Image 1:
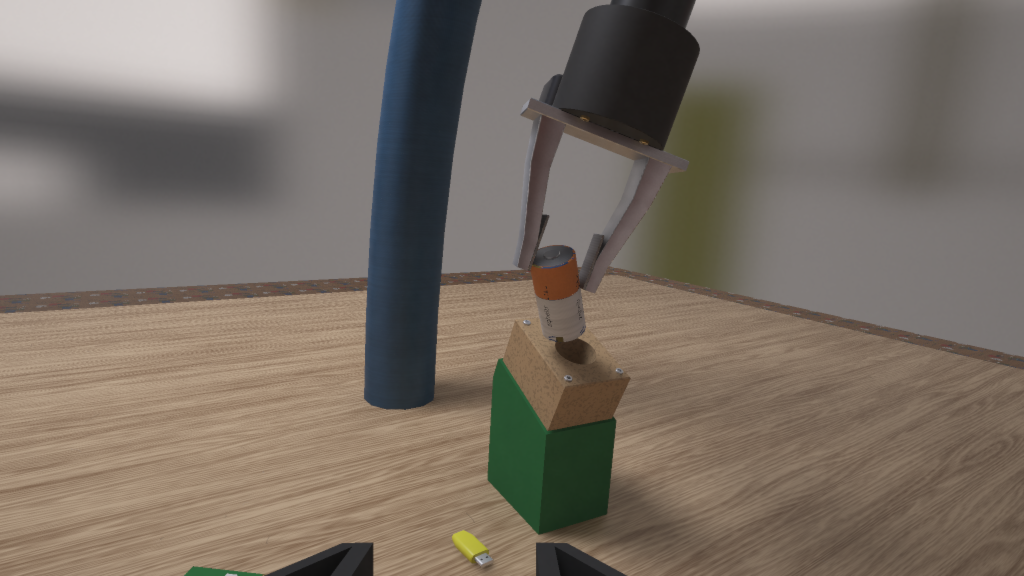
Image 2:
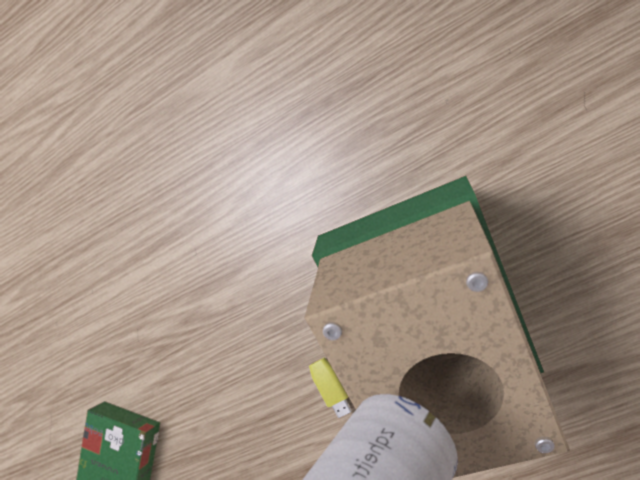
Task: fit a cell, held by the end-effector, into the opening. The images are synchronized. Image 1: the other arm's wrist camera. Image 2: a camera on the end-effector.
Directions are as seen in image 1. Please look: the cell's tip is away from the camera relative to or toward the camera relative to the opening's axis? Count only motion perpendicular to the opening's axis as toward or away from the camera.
Toward
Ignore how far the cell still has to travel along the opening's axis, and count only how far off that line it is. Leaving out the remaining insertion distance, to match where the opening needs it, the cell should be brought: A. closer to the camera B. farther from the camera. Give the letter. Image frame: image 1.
B
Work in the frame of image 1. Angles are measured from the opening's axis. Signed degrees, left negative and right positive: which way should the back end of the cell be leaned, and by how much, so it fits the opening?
+23.4°
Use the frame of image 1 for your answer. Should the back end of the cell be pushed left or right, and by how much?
Right, 23.4°
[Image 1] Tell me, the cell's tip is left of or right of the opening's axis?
Left
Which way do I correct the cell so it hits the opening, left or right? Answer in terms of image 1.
right
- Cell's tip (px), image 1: (563, 329)
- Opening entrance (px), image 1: (575, 350)
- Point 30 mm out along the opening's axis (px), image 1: (591, 310)
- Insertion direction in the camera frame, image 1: [-0.24, 0.83, 0.50]
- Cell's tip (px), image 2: (403, 440)
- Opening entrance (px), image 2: (450, 395)
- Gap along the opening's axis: 15 mm
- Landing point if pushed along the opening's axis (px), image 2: (402, 397)
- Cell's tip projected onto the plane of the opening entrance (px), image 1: (556, 348)
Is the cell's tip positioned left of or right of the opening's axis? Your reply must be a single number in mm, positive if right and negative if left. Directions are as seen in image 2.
-12
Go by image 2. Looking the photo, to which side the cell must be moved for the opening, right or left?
Right
